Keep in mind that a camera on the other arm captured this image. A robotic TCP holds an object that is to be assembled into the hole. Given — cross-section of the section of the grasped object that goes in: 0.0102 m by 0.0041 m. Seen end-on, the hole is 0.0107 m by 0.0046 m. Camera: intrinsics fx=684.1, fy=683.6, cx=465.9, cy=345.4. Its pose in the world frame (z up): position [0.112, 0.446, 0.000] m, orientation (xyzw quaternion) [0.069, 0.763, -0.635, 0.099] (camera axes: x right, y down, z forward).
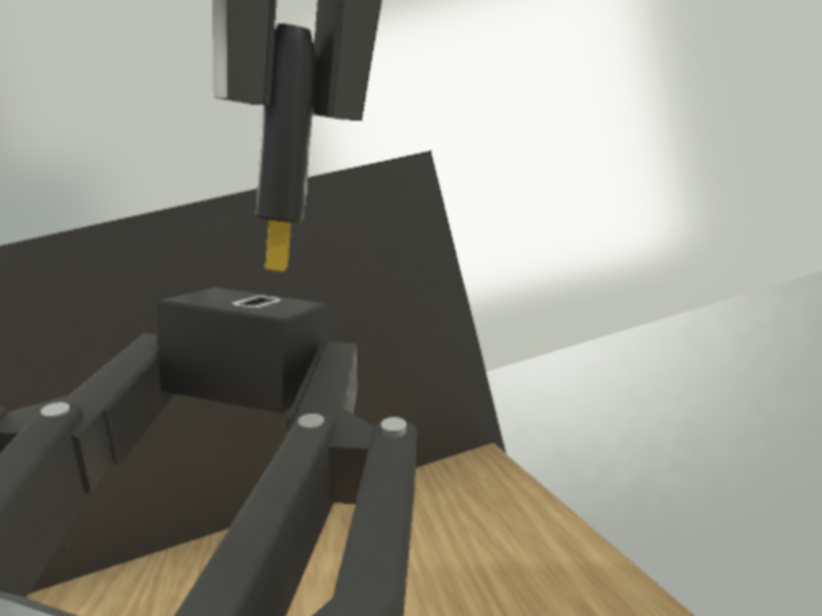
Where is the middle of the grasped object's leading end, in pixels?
(276, 267)

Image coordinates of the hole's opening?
(257, 301)

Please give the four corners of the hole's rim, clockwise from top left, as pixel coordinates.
(235, 304), (260, 297), (277, 299), (254, 306)

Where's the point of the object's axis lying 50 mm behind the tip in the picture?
(294, 32)

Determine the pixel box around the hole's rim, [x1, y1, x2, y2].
[235, 297, 277, 306]

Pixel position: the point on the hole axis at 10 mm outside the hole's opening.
(258, 258)

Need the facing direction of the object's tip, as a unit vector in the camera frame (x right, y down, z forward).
[-0.14, 0.96, 0.25]

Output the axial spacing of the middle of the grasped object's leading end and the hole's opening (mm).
8 mm

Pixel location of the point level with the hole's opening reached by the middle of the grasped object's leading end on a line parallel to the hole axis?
(275, 302)

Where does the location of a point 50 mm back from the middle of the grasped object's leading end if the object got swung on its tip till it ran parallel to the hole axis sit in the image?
(284, 31)

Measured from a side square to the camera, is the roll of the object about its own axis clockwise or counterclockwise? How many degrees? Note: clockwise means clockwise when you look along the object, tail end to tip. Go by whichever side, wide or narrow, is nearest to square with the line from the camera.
Clockwise, 5°

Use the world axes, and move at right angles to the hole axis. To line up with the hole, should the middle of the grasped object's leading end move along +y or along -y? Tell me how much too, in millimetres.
+y, 1 mm

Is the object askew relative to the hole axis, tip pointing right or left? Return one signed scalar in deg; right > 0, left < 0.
-2

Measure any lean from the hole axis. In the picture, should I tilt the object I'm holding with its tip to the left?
No

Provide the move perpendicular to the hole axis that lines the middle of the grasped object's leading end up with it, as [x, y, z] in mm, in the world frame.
[3.6, 1.4, 1.2]

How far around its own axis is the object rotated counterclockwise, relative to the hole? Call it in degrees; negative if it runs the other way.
23

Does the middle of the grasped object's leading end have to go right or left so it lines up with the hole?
Left

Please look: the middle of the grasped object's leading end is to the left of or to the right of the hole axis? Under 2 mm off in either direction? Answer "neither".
Right

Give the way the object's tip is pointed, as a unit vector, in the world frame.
[0.38, -0.06, -0.92]

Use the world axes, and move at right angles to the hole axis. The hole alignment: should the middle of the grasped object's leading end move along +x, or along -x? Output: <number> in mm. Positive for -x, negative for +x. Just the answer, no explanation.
-4

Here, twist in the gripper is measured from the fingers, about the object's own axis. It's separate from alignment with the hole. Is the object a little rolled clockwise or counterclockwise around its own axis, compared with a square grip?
Clockwise
